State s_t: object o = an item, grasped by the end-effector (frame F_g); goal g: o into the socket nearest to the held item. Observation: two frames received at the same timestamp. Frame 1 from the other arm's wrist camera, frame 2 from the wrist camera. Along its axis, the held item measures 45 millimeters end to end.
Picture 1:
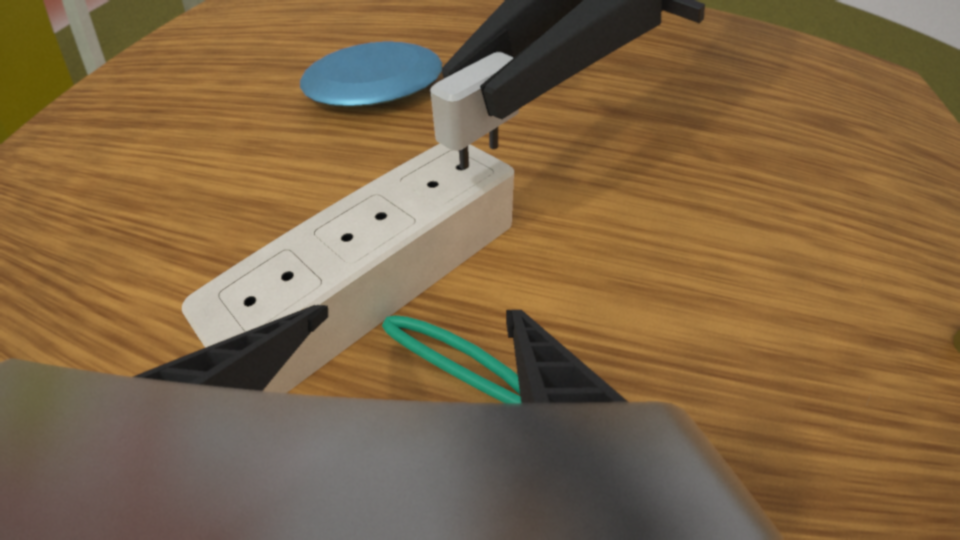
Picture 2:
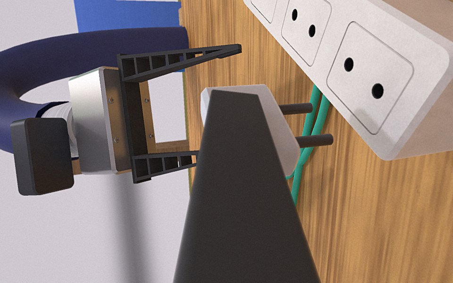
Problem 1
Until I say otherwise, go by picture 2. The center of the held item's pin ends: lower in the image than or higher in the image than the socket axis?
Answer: Lower
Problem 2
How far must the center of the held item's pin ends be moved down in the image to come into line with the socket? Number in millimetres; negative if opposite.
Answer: -16
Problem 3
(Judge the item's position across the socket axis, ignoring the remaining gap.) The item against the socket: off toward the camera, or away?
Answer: away
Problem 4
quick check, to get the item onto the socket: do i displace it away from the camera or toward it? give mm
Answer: toward the camera, 6 mm
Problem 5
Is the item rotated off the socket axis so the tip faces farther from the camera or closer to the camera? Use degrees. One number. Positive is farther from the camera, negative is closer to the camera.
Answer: -6
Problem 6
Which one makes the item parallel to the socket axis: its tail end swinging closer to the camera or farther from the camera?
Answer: Closer
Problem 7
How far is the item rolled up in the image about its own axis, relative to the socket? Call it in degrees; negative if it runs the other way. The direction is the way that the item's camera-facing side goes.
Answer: -1
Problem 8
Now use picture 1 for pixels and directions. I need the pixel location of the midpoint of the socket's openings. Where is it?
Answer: x=447, y=175
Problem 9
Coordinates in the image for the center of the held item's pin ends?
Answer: x=479, y=156
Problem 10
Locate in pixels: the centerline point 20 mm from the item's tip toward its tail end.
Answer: x=478, y=121
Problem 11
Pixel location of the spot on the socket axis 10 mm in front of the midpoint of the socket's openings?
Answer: x=446, y=158
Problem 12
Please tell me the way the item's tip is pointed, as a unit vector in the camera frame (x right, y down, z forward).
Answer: [0.02, 0.61, 0.79]
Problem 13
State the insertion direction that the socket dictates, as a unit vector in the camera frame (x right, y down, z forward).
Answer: [0.01, 0.69, 0.73]
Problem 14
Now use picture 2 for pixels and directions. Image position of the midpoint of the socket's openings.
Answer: x=362, y=77
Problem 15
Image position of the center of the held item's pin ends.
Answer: x=320, y=122
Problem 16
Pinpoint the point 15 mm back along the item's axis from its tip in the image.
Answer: x=285, y=125
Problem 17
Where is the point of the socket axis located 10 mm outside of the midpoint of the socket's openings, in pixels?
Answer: x=340, y=78
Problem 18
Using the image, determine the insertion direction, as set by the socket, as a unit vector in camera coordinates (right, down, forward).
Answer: [0.95, -0.11, 0.30]
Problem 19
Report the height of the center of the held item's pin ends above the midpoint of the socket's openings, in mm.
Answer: 16
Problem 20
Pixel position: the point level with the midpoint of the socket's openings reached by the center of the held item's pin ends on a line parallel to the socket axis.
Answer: x=353, y=119
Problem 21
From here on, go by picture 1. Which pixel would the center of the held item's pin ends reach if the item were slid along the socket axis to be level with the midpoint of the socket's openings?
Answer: x=479, y=184
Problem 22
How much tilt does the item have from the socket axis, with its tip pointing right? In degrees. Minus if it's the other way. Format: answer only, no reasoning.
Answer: 1
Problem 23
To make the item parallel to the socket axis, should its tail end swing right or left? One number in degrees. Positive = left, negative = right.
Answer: -1
